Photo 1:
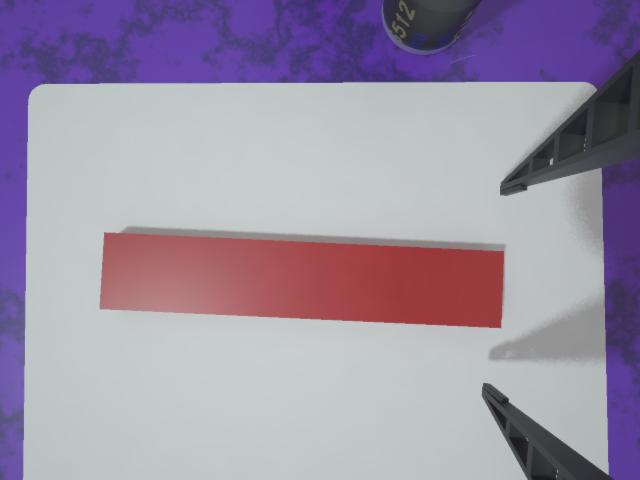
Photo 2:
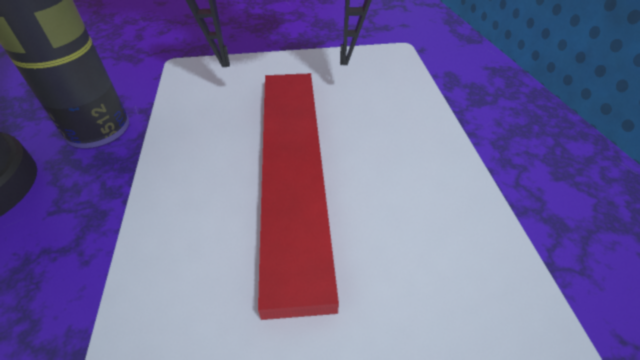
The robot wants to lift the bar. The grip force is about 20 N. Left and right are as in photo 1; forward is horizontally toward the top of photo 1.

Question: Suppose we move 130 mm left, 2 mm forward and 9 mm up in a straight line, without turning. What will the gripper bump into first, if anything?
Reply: Nothing
